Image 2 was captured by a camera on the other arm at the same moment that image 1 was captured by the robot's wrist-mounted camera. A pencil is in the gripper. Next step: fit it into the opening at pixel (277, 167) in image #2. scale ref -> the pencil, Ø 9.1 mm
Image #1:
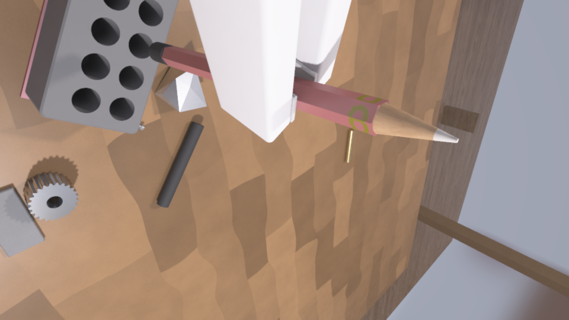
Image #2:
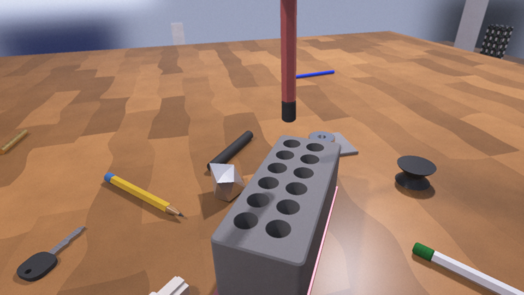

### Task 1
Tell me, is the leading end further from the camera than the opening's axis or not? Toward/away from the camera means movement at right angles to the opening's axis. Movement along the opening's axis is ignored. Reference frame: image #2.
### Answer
no
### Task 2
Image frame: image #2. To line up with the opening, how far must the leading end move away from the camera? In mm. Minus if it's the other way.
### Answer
2.0
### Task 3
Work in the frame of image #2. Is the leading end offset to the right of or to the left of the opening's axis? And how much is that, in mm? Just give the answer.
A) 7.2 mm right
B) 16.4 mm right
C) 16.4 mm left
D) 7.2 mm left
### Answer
A
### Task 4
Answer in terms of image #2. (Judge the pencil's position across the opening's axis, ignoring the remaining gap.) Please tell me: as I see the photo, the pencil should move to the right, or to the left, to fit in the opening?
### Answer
To the left
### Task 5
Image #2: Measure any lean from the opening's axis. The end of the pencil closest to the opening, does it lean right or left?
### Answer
It leans right.
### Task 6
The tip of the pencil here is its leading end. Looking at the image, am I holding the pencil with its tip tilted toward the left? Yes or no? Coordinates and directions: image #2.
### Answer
No
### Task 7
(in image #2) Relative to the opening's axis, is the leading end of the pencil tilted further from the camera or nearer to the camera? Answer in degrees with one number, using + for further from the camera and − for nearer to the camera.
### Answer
1
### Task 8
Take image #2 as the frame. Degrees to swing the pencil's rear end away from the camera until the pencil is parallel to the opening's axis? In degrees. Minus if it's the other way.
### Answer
1
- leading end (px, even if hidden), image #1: [157, 51]
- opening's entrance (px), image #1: [141, 46]
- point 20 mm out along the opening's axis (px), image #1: [156, 51]
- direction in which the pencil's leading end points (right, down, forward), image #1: [-0.70, -0.34, 0.63]
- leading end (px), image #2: [288, 120]
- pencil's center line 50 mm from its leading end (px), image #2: [288, 39]
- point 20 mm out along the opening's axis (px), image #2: [277, 143]
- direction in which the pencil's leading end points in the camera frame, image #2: [0.05, 0.86, 0.50]
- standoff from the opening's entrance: 37.8 mm
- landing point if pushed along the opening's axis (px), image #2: [287, 169]
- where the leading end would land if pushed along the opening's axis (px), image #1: [127, 41]
